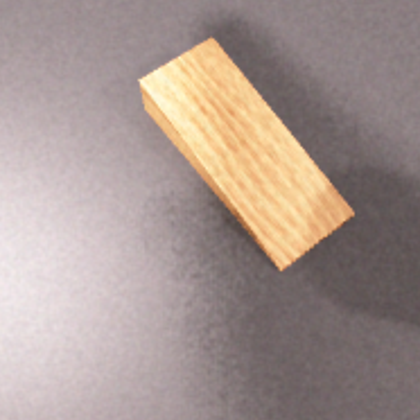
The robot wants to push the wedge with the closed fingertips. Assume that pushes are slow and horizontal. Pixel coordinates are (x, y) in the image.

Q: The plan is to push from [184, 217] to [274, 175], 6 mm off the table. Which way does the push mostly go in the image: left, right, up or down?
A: right

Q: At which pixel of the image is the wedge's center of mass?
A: [226, 131]

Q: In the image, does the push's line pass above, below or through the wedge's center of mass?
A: Below it

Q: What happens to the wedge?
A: It slides, and turns counterclockwise by about 30° (seen from above).
